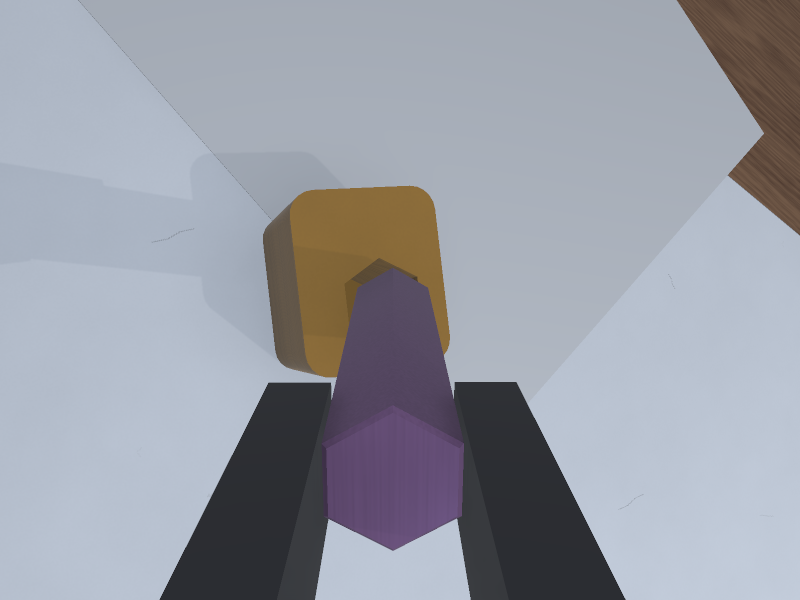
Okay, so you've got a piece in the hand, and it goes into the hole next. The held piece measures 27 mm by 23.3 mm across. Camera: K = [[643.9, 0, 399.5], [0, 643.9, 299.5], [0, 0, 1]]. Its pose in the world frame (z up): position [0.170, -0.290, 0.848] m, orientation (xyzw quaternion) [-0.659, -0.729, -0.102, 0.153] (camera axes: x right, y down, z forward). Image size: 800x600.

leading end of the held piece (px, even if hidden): [392, 306]
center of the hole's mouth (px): [384, 302]
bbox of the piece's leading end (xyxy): [360, 272, 425, 340]
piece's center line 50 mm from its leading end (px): [392, 356]
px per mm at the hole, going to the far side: 2.7
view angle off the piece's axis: 15 deg
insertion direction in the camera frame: [-0.36, 0.05, 0.93]
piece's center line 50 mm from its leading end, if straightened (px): [458, 298]
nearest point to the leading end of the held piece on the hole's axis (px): [391, 301]
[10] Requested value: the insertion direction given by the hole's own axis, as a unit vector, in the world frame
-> [0.00, 0.00, -1.00]
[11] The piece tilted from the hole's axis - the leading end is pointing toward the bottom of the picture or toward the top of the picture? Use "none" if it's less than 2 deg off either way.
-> up
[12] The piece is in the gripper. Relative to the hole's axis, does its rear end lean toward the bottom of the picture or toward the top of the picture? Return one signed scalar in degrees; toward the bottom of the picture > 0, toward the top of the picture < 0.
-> 15
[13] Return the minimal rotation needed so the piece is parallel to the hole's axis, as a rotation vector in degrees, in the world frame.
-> [-18, -20, 0]
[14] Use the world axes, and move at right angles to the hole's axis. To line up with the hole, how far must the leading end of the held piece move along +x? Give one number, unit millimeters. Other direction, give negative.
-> -1.7
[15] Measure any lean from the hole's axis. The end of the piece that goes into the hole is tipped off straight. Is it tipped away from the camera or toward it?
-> away
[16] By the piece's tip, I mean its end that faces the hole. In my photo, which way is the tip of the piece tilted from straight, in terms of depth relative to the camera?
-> Away from the camera
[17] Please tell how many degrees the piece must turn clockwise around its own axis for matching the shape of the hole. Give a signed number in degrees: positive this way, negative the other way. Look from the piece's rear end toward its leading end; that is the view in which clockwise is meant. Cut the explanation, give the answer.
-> -4
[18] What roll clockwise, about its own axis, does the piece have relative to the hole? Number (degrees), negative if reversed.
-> 4
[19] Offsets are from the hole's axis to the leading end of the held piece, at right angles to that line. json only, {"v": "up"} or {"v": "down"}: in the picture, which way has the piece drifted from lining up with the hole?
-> {"v": "down"}
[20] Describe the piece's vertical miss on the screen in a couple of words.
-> Too far down
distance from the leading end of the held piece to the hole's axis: 1.9 mm
